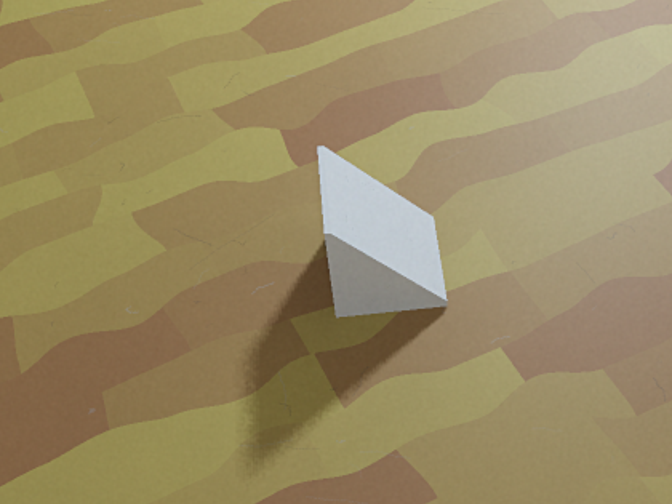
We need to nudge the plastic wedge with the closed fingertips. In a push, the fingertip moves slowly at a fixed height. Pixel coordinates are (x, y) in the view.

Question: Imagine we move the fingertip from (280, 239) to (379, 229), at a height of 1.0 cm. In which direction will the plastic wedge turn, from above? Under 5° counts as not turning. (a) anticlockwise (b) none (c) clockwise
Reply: c
